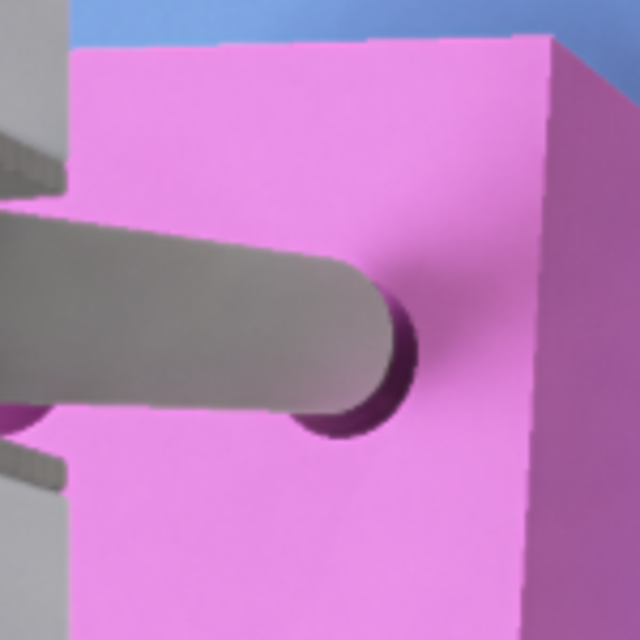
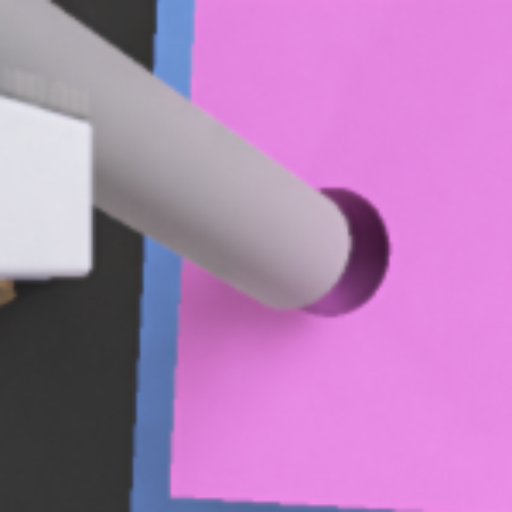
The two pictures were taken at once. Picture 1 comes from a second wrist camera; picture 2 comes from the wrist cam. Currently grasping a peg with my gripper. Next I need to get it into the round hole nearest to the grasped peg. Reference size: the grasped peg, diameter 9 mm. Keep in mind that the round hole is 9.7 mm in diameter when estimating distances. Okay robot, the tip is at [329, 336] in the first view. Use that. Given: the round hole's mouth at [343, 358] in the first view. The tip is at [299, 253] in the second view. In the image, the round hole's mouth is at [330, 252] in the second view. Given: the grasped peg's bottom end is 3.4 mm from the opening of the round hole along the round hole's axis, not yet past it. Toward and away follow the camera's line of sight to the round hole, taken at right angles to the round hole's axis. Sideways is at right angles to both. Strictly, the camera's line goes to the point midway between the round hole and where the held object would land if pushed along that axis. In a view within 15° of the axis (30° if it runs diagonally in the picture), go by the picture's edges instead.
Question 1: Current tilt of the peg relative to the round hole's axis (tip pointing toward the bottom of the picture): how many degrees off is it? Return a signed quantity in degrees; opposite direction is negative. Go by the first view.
-9
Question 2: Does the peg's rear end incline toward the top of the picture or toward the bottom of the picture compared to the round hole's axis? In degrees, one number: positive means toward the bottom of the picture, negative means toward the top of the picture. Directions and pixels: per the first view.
9
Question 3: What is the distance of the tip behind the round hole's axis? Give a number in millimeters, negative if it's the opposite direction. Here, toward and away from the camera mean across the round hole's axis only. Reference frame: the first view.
-0.5
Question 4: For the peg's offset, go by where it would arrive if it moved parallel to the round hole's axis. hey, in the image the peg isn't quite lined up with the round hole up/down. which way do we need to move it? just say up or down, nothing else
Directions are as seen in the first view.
down
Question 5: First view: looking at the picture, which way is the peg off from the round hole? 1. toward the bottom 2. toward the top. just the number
2
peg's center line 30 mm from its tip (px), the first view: [45, 310]
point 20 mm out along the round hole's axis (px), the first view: [168, 276]
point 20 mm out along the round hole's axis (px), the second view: [192, 215]
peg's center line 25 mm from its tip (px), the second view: [116, 136]
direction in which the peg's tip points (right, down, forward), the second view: [0.25, 0.18, 0.95]
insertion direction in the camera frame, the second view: [0.26, 0.00, 0.97]
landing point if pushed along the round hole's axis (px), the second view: [320, 259]
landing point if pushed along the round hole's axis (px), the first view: [356, 349]
